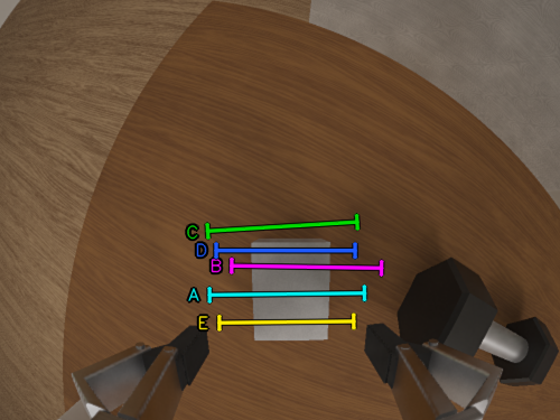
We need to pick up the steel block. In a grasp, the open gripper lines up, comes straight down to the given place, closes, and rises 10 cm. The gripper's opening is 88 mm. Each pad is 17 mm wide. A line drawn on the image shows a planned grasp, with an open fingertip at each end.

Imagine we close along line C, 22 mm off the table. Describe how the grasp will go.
It slips out as the fingers close.
